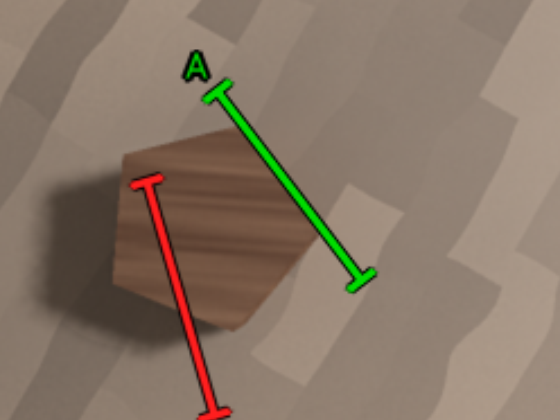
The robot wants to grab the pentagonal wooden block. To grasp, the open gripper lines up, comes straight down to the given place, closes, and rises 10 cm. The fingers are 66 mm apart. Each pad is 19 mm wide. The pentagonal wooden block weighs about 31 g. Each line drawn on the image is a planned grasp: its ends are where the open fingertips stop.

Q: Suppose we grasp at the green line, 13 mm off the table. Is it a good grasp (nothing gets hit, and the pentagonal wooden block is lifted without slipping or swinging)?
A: Yes
